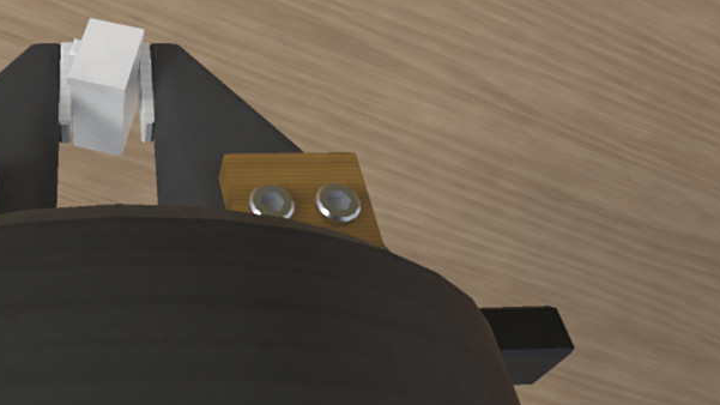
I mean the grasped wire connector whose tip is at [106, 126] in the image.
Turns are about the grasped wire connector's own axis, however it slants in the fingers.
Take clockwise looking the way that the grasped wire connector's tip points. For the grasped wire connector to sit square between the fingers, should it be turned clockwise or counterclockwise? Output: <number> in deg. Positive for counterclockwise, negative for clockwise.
16

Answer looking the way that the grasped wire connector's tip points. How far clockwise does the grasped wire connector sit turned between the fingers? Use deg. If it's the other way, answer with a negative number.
16

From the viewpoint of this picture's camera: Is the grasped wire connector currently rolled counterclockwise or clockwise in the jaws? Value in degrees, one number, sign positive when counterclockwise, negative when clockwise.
-16
